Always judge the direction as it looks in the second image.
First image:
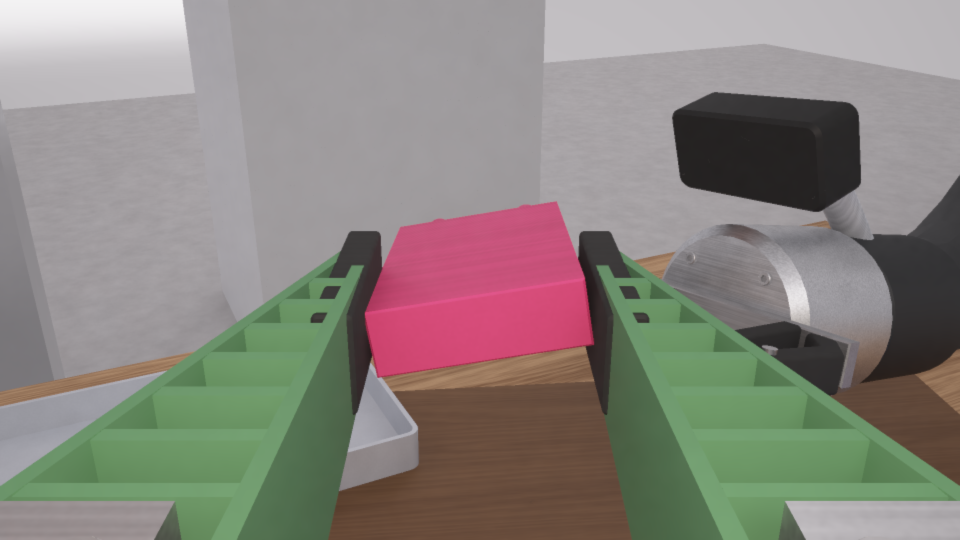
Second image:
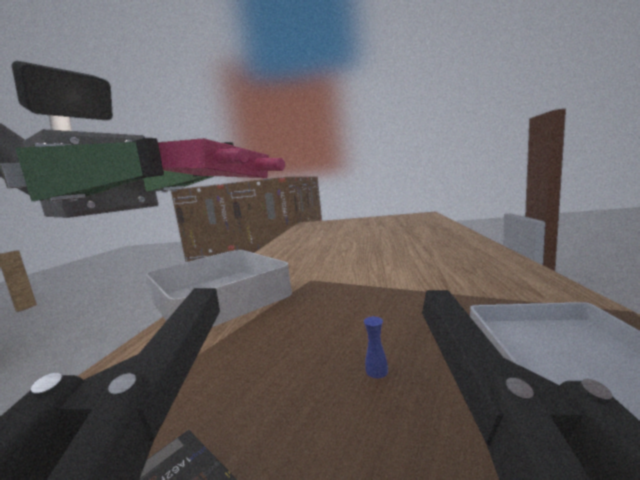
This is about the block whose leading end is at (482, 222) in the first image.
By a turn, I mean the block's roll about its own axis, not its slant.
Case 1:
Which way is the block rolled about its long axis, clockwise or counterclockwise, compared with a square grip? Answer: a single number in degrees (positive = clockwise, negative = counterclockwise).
10
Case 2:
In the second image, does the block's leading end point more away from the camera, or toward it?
Toward
